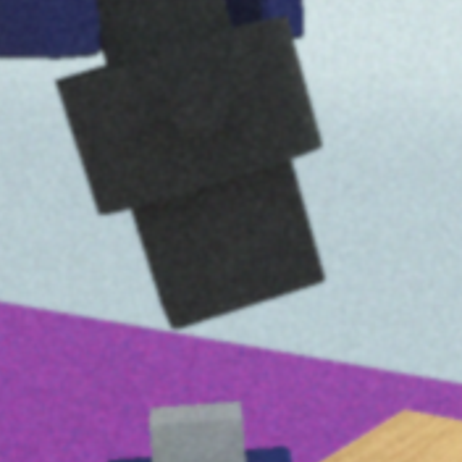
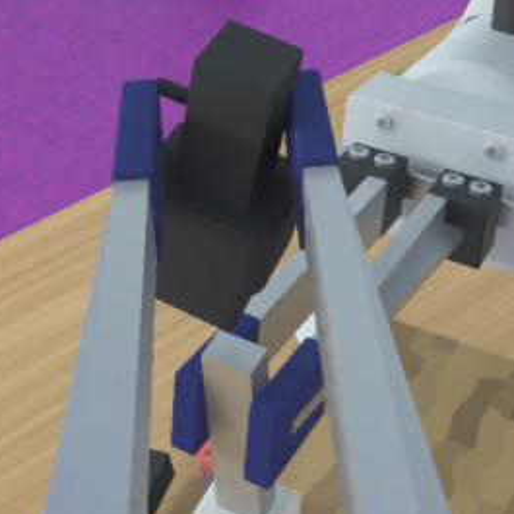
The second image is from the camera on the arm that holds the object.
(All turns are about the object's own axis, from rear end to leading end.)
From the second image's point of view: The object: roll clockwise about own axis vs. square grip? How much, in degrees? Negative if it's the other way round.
28
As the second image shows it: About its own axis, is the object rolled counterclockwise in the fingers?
no
